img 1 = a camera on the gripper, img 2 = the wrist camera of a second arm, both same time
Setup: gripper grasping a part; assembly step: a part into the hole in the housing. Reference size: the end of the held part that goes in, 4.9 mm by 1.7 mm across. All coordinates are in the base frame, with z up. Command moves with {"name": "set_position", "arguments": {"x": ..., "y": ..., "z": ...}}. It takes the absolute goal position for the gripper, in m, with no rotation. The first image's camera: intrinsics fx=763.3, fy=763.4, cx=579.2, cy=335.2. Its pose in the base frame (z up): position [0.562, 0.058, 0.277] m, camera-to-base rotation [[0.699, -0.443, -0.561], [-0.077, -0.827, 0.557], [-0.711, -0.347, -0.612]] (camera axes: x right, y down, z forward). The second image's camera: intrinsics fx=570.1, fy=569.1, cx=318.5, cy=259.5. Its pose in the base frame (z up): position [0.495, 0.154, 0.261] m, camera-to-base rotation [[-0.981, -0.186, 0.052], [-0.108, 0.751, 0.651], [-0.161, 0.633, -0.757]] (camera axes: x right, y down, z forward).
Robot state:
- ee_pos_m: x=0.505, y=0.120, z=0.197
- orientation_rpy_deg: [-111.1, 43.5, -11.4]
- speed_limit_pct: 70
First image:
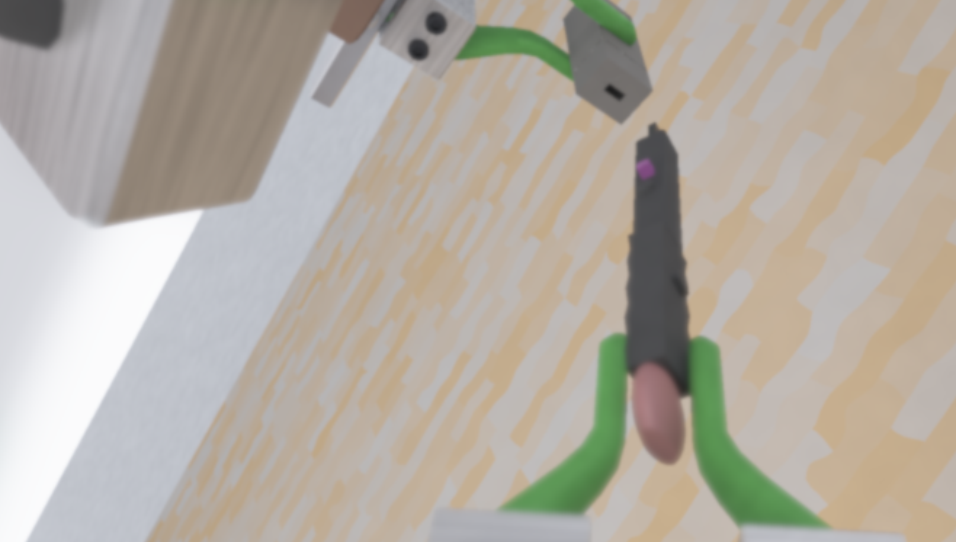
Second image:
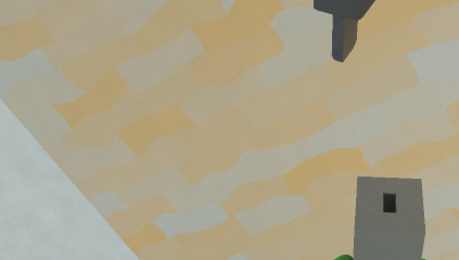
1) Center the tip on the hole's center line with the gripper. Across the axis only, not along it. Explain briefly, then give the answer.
Now at x=0.505, y=0.120, z=0.197
Move by x=-0.009, y=-0.001, z=-0.001
x: 0.505 - 0.009 = 0.496
y: 0.120 - 0.001 = 0.119
z: 0.197 - 0.001 = 0.196
Final answer: {"name": "set_position", "arguments": {"x": 0.496, "y": 0.119, "z": 0.196}}

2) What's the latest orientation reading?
[-111.1, 43.5, -11.4]
